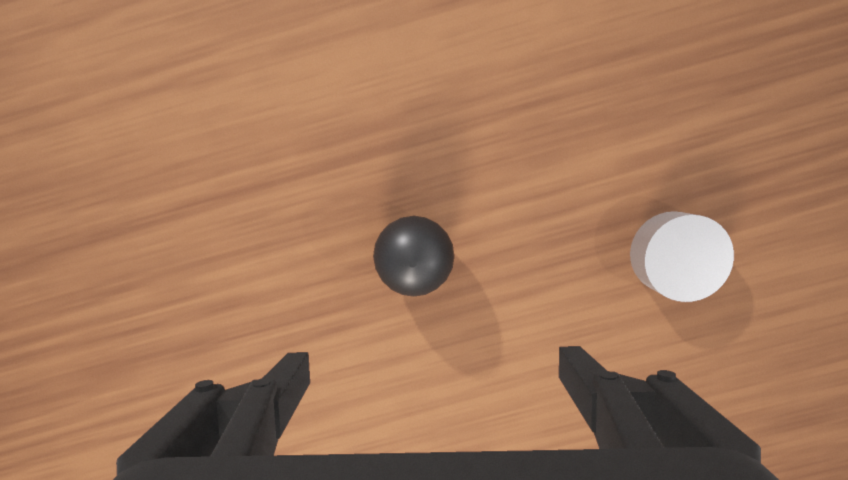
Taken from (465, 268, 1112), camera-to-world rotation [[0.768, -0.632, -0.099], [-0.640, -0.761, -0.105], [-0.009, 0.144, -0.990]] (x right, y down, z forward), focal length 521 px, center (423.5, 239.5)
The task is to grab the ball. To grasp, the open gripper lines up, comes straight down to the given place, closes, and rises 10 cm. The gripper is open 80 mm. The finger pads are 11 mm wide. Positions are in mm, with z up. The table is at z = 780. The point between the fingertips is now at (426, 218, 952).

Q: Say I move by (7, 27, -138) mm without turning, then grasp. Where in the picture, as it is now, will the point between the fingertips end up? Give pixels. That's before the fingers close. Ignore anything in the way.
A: (411, 232)

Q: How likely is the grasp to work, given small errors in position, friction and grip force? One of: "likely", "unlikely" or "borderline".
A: borderline
